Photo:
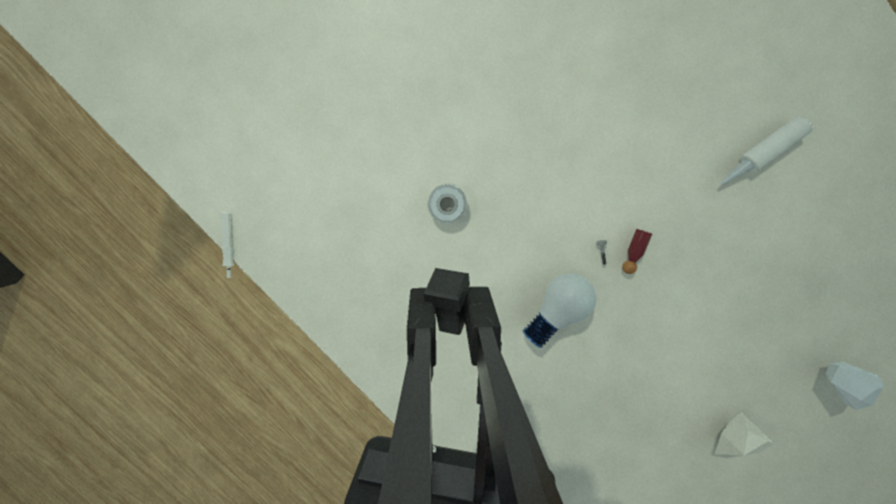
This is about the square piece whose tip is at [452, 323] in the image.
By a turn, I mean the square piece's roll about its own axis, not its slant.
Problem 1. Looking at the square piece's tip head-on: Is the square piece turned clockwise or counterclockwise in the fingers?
Counterclockwise

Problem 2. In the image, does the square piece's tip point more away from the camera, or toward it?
Away
